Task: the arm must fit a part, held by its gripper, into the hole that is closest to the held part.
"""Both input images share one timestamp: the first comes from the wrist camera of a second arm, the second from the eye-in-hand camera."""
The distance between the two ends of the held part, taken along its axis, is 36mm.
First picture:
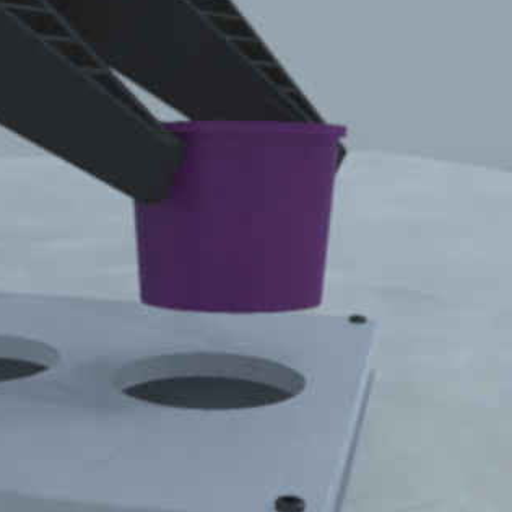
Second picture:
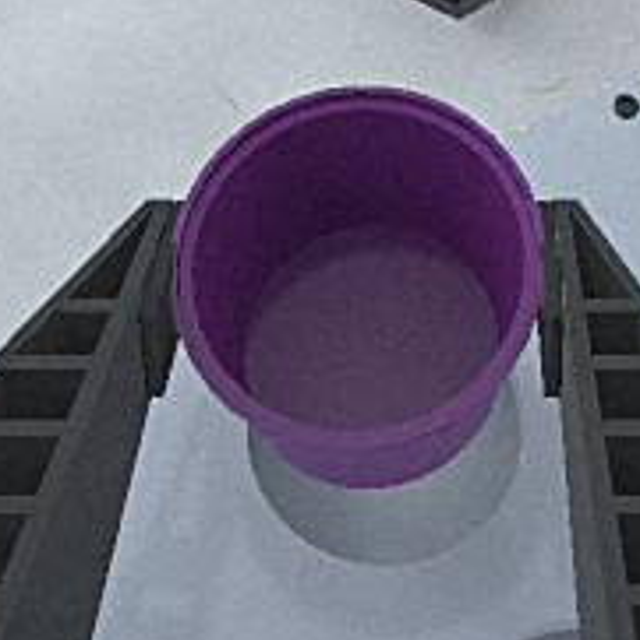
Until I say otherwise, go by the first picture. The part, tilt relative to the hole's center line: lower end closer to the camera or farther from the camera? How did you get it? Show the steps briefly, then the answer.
If it were straight, the part would be seen about 77° from end-on
It's seen about 83° from end-on
Its top leans 83 - 77 = 6° farther from the camera, so its lower end points closer to the camera
=> closer
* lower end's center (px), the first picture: [230, 301]
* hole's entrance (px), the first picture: [208, 378]
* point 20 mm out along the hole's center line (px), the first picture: [210, 287]
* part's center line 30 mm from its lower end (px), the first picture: [233, 154]
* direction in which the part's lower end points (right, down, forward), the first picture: [-0.01, 0.98, 0.21]
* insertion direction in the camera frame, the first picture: [-0.02, 0.95, 0.30]
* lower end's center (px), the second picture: [372, 347]
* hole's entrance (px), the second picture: [386, 415]
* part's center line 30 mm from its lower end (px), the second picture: [360, 269]
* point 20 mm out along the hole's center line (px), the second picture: [390, 363]
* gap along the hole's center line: 17.2 mm
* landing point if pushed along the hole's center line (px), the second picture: [369, 392]
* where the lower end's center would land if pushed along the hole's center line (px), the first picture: [228, 379]
